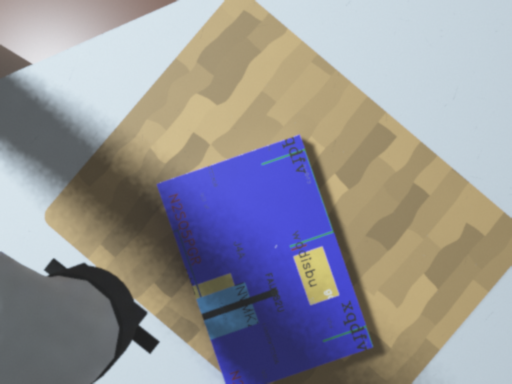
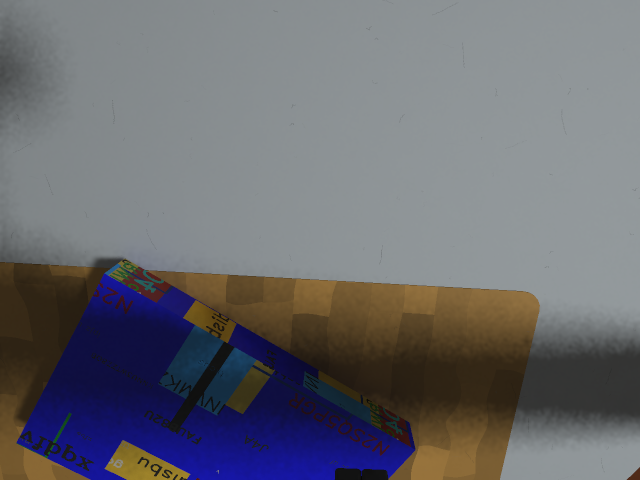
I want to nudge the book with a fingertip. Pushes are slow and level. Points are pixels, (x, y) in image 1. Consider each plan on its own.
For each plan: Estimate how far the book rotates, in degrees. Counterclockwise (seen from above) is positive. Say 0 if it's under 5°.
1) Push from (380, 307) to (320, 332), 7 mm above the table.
-18
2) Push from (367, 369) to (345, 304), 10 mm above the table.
12
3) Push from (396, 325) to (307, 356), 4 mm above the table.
-24
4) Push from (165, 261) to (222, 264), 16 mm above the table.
0
